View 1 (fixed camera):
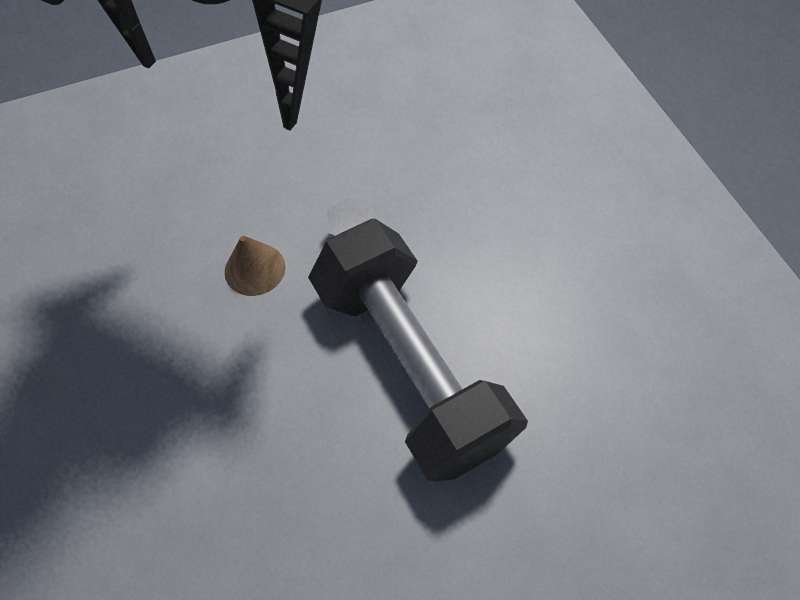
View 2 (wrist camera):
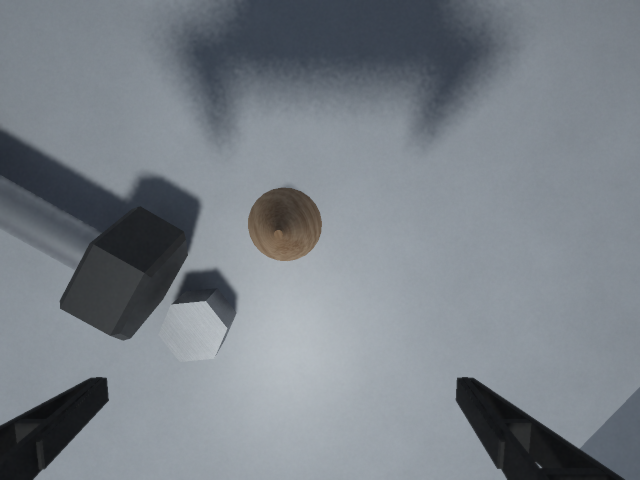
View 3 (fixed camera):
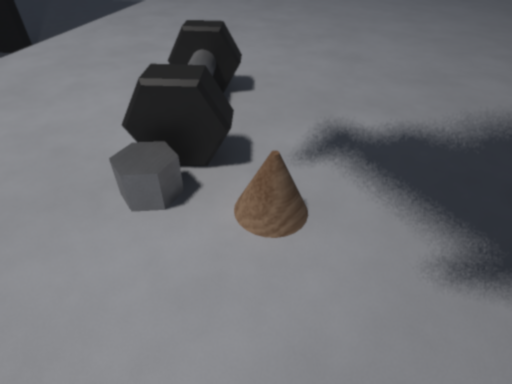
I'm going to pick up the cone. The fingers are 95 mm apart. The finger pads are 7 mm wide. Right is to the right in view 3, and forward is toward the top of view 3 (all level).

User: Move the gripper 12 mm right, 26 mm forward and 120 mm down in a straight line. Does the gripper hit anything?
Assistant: Yes.
